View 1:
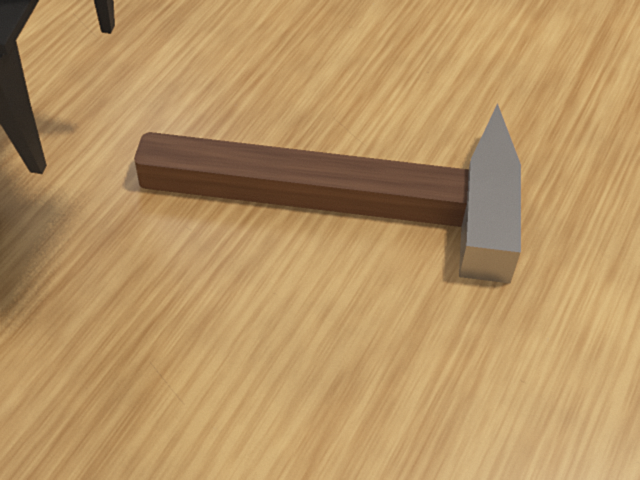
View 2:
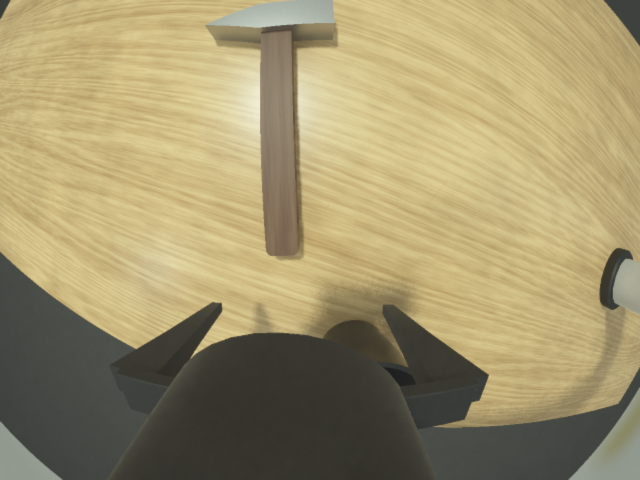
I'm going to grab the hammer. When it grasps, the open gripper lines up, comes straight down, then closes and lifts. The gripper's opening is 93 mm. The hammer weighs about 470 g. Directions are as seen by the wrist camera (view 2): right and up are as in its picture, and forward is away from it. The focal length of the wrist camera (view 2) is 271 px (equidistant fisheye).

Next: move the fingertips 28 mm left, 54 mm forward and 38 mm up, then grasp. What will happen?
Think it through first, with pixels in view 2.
Open fingertips: (212, 241) and (330, 242)
Their height above the table: 8 mm
Way in: clear.
The fingers overlap it by 12 mm from their tips.
Width at the pads: 22 mm
Once gripped, the pads press on it head-on.
Weight: about 470 g
Center of mass: (281, 31), 170 mm horizontally from the middle of where it's gripped
That's more twist than the pads can resist.
Answer: It swings in the fingers, since they grip too far from its center of mass.

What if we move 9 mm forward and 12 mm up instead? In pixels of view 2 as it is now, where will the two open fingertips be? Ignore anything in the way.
(226, 283) and (379, 284)

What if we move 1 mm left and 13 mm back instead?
(213, 311) and (386, 314)
